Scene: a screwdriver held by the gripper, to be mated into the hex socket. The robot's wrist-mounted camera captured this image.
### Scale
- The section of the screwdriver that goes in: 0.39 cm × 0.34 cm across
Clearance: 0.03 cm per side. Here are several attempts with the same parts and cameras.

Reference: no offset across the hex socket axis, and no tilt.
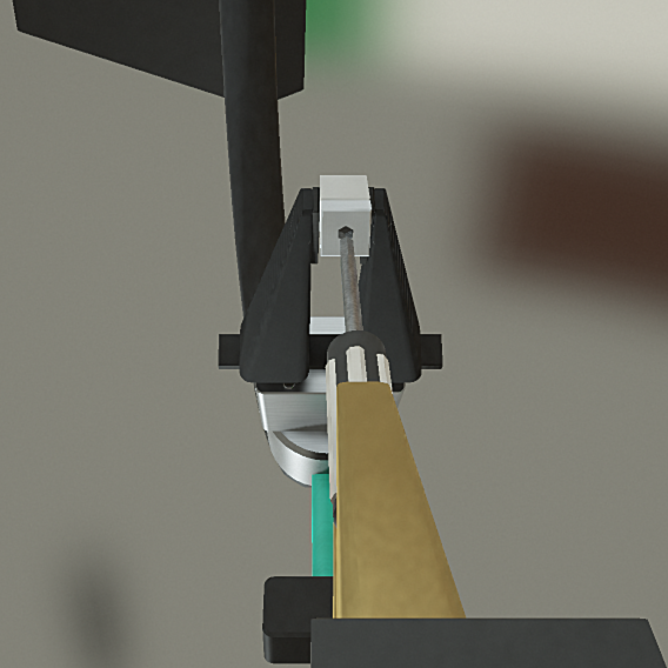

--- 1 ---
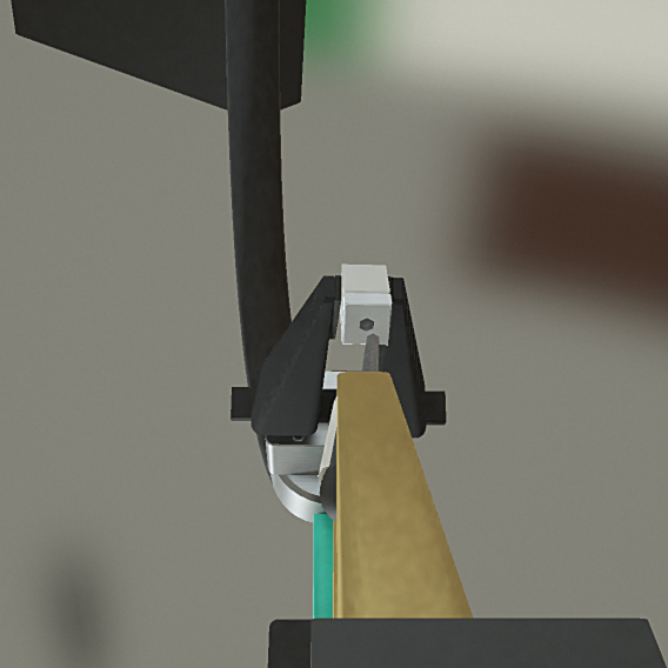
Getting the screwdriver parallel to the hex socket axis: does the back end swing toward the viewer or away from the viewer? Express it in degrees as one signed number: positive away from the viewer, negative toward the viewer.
19
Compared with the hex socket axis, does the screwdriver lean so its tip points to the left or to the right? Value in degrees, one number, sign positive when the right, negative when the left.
3
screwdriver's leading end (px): (373, 339)
